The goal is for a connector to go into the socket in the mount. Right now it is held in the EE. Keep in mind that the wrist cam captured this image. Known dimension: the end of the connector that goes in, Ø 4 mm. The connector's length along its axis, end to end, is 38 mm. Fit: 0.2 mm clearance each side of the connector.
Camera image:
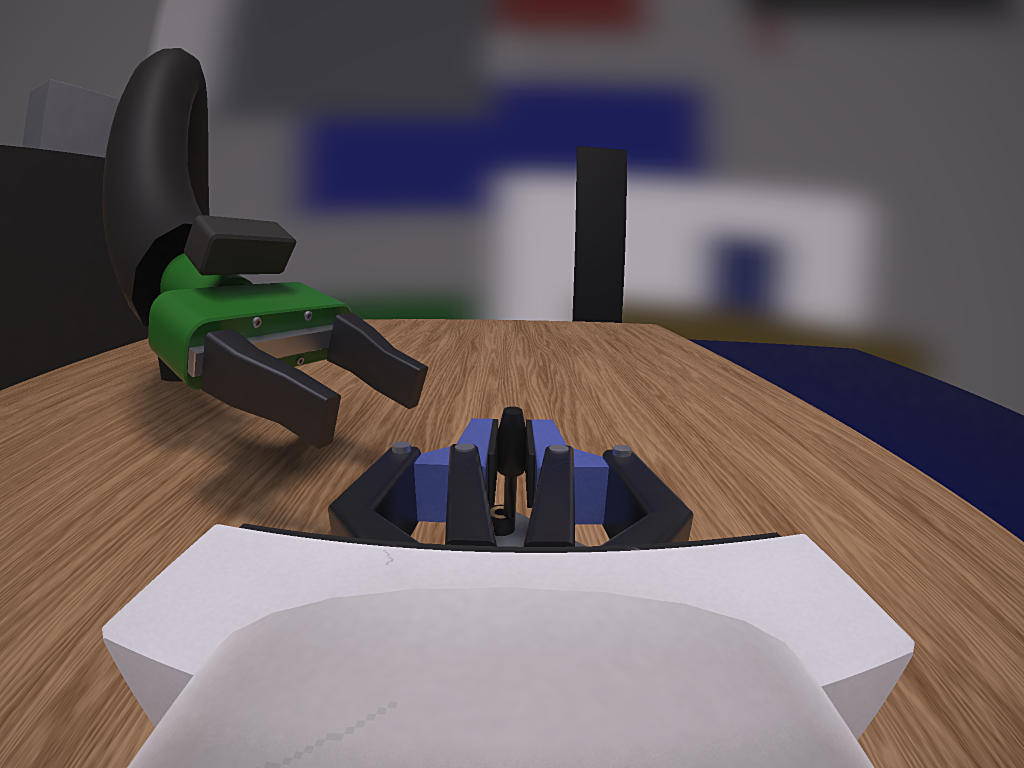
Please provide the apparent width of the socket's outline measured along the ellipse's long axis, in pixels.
13
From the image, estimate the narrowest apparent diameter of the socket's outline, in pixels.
7
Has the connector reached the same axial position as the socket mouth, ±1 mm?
Yes
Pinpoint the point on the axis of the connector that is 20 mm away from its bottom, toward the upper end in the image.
(511,463)
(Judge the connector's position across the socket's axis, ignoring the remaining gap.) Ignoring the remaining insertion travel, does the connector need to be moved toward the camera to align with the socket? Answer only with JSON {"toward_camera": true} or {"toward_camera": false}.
{"toward_camera": false}
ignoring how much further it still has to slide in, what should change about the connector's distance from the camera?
make it farther
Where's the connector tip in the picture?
(509,515)
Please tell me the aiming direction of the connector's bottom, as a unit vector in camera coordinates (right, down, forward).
[-0.02, 0.93, 0.35]
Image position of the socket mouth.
(500,512)
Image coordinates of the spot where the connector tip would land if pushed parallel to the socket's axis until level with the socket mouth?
(509,516)
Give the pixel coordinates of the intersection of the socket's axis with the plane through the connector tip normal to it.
(500,511)
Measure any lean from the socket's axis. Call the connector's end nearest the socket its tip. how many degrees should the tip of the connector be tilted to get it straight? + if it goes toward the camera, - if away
+6°
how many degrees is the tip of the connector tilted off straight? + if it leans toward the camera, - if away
-6°
